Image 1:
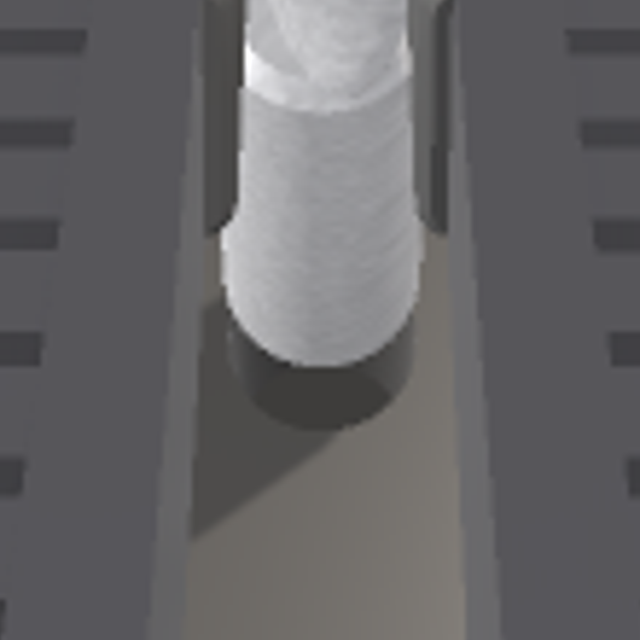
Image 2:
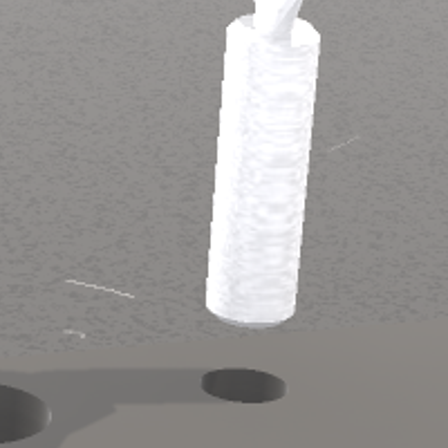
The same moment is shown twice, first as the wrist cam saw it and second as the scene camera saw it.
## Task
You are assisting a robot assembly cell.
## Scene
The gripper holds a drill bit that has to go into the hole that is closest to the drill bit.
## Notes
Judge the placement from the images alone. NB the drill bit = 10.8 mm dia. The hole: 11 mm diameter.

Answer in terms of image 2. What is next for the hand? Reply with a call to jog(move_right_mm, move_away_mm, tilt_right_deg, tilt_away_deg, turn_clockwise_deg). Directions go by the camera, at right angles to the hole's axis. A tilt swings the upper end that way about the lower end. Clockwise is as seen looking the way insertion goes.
jog(0.0, -0.1, 0, 0, 0)

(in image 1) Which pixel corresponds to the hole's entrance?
[322, 337]

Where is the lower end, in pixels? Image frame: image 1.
[321, 278]

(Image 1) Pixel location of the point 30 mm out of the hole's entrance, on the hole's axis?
[322, 130]

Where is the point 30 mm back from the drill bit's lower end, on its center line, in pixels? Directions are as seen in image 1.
[321, 50]

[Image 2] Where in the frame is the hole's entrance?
[243, 385]

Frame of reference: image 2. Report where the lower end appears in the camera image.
[249, 314]

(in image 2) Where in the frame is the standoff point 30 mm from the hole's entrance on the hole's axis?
[263, 151]

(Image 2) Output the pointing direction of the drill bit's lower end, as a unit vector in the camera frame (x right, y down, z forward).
[-0.11, 0.91, 0.39]

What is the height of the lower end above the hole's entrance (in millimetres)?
9 mm

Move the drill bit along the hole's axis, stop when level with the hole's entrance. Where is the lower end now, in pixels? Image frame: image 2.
[243, 385]

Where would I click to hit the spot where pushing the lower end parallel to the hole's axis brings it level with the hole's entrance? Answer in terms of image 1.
[321, 336]

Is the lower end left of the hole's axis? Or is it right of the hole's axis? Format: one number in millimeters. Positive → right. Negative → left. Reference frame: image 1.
0
